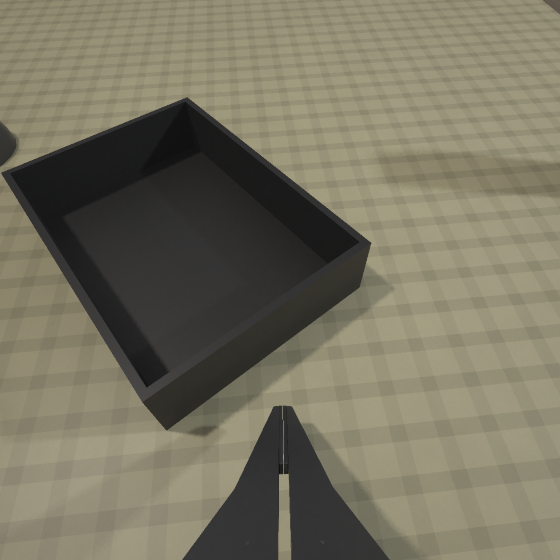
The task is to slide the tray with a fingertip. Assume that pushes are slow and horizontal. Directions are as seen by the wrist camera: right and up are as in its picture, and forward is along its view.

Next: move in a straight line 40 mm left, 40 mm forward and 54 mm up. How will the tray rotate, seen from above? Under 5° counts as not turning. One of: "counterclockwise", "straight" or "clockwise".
straight

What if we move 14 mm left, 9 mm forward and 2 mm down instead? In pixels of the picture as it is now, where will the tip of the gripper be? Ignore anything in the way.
(251, 408)

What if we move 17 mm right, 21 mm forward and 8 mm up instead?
(318, 377)
